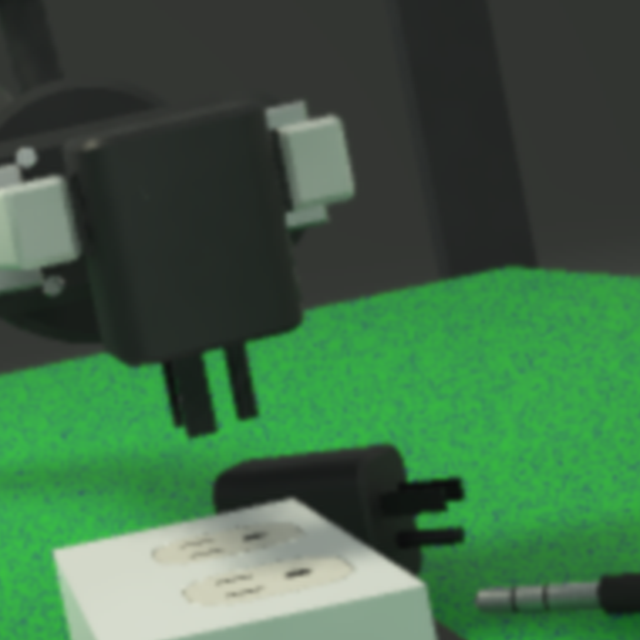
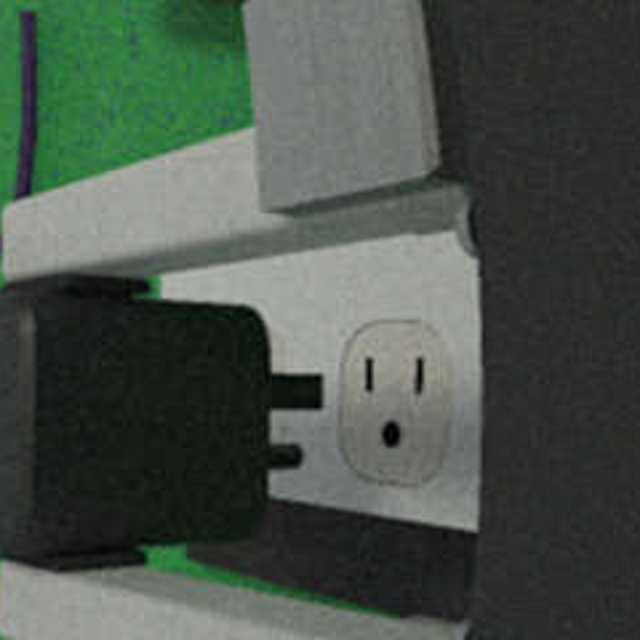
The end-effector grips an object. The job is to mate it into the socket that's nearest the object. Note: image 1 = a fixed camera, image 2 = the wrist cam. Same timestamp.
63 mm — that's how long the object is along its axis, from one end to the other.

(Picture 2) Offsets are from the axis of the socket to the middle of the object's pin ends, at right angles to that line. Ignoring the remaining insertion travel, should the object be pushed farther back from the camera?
No.

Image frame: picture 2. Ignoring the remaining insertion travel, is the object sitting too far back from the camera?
Yes.

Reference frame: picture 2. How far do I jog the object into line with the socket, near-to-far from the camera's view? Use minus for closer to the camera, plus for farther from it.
-3 mm

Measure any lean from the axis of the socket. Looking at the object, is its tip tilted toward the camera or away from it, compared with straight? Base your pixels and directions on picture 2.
toward

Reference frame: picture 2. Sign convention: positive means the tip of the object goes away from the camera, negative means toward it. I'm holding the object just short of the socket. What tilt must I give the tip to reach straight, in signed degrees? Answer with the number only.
5

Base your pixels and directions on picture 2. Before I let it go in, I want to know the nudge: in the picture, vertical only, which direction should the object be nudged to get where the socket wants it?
Up

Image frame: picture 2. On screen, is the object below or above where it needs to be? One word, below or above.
below

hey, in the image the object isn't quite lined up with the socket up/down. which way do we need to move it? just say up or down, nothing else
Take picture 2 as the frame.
up
